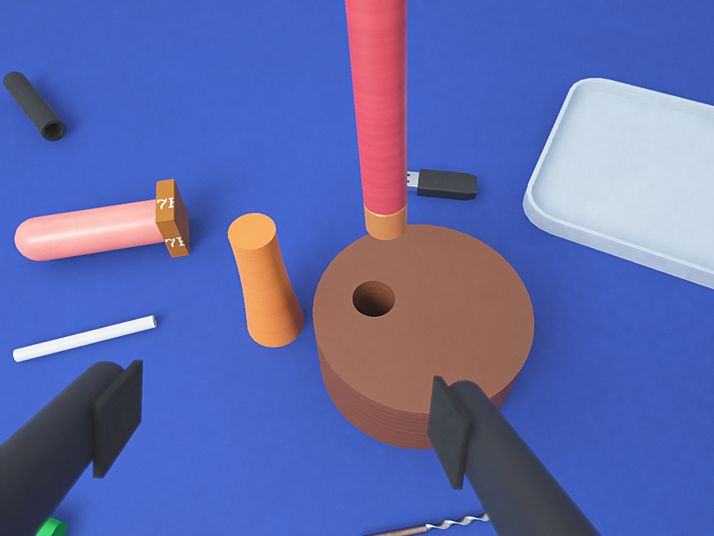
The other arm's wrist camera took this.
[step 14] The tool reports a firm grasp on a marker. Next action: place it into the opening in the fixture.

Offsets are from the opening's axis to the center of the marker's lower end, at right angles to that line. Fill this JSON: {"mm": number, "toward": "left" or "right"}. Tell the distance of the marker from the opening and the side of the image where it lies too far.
{"mm": 4.2, "toward": "right"}

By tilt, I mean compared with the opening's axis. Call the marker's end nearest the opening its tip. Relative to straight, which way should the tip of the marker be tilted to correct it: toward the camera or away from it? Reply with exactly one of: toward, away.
away

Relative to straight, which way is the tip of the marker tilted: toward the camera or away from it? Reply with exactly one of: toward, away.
toward

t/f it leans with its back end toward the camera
false

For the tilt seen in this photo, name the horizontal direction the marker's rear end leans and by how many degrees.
Left, 3°

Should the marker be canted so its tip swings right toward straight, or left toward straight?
Left

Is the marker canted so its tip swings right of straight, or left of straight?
Right

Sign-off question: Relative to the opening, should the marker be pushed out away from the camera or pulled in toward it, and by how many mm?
In toward the camera, 3.2 mm

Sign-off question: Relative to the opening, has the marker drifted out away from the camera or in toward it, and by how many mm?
Out away from the camera, 3.2 mm
